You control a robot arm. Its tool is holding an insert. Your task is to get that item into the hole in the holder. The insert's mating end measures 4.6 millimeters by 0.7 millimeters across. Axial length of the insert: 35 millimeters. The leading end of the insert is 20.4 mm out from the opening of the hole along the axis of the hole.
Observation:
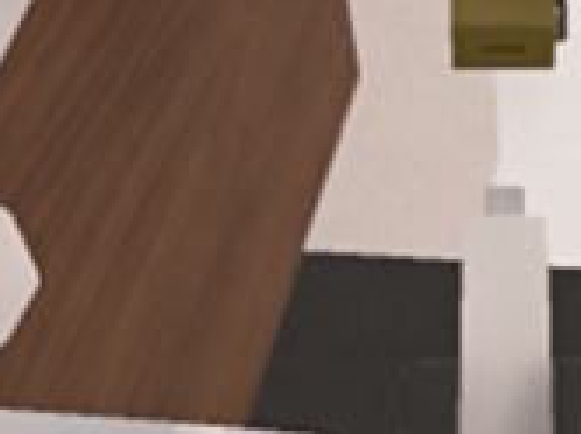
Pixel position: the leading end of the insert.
(504, 187)

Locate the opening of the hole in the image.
(504, 49)

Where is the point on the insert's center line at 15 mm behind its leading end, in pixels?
(505, 306)

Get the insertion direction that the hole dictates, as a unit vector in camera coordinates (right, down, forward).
[-0.03, -0.81, 0.59]

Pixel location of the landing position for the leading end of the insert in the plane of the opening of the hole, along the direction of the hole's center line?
(504, 49)

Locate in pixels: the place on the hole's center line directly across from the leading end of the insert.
(504, 187)

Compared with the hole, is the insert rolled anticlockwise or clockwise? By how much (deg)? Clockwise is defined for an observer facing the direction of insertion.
Can't tell exactly from this view: probably between 25.0 degrees clockwise and 11.0 degrees anticlockwise. I'd look again from closer, or from another side.

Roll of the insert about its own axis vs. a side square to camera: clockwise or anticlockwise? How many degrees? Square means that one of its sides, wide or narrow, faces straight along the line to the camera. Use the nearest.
Can't tell exactly from this view: probably between 27.0 degrees clockwise and 8.0 degrees anticlockwise. I'd look again from closer, or from another side.
